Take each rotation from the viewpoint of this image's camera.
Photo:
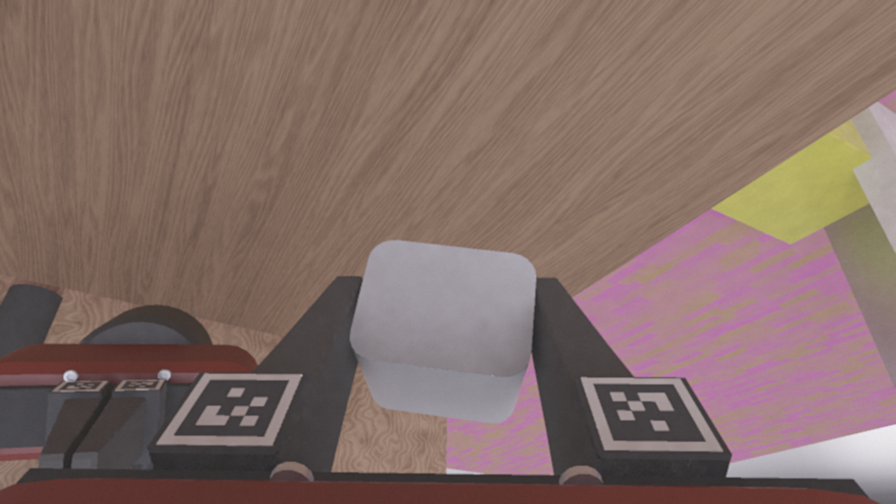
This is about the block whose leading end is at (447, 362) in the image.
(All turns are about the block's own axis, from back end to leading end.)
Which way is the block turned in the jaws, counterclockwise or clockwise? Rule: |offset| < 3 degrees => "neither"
clockwise

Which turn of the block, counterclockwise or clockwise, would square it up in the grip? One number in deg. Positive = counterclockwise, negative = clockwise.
7.1
